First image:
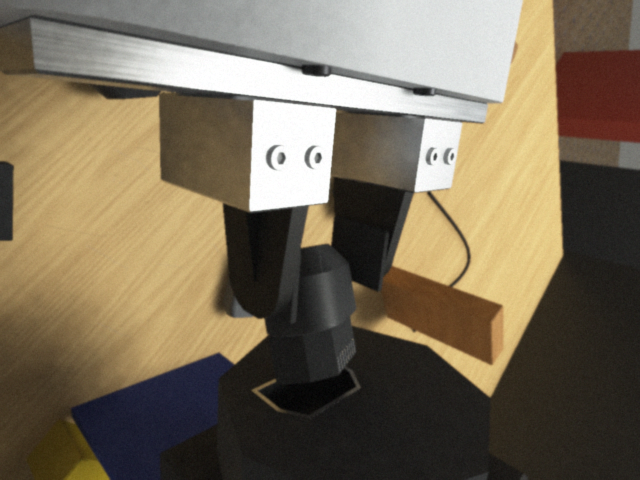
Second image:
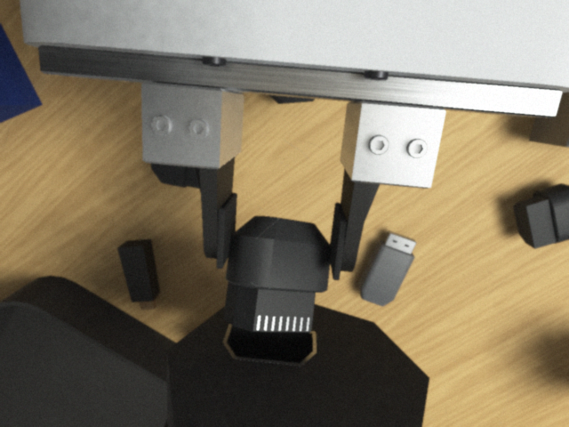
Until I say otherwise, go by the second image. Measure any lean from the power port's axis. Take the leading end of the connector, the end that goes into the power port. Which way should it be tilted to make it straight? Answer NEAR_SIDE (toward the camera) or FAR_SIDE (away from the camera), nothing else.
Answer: FAR_SIDE

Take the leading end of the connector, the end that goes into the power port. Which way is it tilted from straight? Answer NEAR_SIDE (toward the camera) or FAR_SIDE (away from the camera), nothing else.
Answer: NEAR_SIDE

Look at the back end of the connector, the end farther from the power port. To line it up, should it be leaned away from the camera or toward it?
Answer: Toward it

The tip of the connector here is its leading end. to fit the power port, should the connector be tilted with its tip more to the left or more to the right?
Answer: right

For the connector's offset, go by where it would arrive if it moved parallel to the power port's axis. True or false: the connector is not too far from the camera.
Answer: True

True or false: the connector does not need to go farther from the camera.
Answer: False

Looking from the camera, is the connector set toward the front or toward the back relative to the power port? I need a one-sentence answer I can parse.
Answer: It is set toward the front.
